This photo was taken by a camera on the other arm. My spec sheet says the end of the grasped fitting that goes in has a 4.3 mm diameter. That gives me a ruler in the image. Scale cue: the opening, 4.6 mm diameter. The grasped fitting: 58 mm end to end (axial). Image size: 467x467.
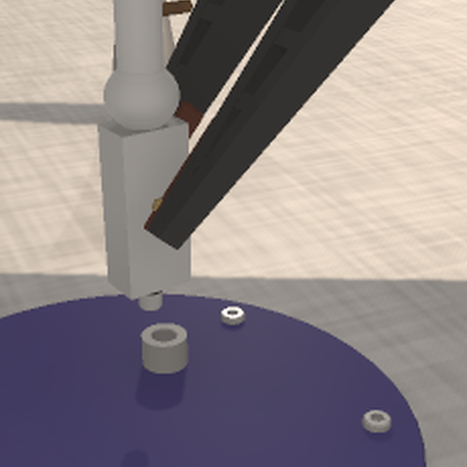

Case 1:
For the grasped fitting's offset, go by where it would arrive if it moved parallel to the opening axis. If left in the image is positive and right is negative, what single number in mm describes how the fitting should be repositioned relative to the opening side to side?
-2 mm
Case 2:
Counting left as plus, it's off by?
2 mm
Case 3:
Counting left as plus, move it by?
-2 mm
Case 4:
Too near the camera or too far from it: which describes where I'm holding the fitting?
Too near the camera.
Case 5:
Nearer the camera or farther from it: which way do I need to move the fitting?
Farther from it.
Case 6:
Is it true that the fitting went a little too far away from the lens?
No
